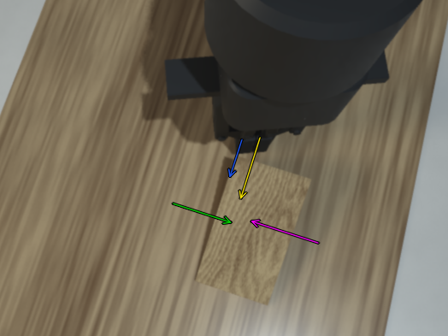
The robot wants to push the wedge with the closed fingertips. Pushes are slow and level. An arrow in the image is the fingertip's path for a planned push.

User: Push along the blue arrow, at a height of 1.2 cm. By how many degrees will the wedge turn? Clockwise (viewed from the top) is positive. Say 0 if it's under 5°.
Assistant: -17
